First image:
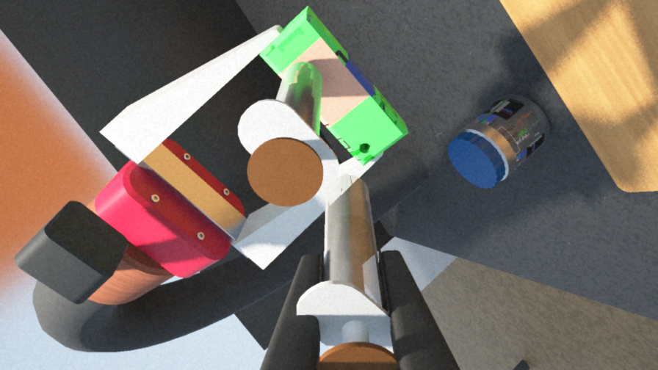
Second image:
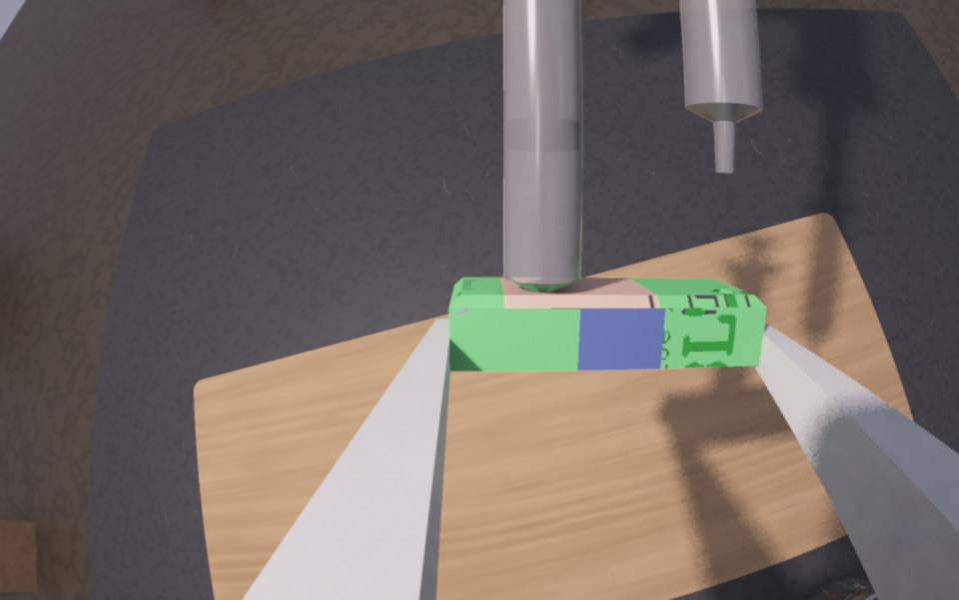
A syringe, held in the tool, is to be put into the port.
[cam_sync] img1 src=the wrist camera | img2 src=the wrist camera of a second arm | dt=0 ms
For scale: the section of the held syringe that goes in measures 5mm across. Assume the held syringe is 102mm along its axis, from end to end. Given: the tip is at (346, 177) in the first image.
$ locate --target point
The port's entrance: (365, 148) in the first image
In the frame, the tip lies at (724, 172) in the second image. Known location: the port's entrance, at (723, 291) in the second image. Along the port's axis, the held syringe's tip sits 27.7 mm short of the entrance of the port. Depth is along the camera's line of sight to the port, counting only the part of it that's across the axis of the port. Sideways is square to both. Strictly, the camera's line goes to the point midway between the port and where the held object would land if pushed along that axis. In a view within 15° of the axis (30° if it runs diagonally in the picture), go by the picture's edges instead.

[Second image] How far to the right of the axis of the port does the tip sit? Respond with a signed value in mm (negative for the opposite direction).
-1.1

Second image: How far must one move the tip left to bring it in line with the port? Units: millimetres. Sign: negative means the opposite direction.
-1.1

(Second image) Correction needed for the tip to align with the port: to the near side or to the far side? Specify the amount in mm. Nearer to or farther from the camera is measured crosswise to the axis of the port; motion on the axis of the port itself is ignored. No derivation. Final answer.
Far side, 9.9 mm

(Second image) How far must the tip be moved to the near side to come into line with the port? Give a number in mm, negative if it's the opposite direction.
-9.9

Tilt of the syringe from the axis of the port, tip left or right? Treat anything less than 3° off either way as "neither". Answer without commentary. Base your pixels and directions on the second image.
neither

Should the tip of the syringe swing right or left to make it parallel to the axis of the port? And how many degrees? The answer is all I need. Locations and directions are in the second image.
Left, 1°

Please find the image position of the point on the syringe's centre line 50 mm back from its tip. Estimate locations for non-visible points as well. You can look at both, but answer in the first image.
(350, 246)

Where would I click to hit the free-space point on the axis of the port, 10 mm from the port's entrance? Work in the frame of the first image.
(366, 157)

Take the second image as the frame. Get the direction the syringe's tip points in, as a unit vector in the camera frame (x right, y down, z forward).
[0.01, 0.98, 0.20]

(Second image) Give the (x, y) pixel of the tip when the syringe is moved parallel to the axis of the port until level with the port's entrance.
(718, 298)

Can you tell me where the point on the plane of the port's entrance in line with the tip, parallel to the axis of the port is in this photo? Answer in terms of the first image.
(344, 150)

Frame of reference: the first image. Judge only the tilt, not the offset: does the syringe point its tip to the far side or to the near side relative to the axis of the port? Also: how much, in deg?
Far side, 1°

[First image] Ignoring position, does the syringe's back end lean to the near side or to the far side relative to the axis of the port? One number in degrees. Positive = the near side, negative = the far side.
1
